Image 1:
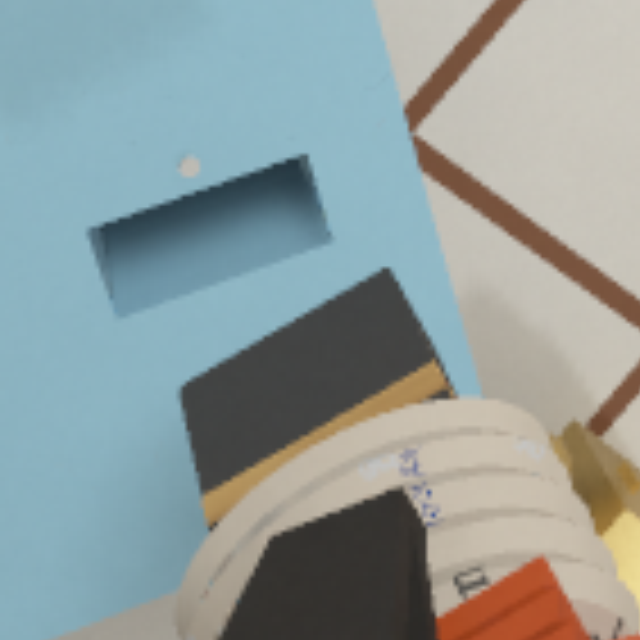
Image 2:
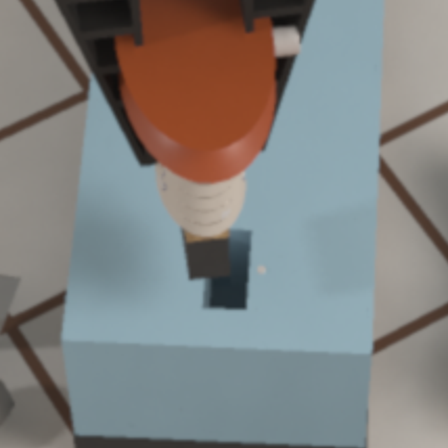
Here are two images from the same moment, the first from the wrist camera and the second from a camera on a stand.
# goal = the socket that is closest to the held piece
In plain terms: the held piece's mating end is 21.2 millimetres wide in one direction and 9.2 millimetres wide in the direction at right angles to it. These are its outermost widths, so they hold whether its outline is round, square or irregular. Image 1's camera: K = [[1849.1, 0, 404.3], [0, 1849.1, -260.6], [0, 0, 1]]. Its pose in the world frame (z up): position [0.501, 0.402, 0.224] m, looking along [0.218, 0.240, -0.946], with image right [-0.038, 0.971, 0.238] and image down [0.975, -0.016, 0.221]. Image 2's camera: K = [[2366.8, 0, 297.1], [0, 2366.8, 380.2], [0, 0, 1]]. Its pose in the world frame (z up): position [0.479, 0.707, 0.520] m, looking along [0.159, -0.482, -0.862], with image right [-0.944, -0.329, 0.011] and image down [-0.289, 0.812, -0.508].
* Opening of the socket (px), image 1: [212, 236]
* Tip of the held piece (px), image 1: [306, 362]
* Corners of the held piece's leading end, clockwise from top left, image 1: [183, 383], [383, 267], [425, 341], [228, 456]
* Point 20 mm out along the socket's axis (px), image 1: [243, 345]
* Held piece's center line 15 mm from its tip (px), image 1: [340, 461]
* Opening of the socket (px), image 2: [227, 268]
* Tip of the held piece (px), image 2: [203, 240]
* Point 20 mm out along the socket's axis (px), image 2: [226, 220]
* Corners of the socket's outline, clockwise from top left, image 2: [208, 228], [252, 230], [246, 310], [202, 308]
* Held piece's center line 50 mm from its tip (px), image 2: [197, 105]
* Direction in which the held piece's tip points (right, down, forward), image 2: [-0.01, 0.51, 0.86]
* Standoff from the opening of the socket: 18.3 mm
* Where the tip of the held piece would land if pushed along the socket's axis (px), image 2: [205, 285]
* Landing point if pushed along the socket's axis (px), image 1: [271, 262]
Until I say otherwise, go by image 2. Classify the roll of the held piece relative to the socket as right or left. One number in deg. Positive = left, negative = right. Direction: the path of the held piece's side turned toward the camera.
-12
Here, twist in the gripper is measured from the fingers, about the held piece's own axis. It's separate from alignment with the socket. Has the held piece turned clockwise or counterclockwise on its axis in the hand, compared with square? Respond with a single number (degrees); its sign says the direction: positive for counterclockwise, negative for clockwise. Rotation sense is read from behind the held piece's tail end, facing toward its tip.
0
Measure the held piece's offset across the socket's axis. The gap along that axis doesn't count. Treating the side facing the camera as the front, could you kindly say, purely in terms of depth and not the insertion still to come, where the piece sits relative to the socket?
In front of it
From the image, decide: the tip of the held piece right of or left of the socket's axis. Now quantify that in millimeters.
Left, 5.3 mm
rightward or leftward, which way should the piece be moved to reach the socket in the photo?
rightward
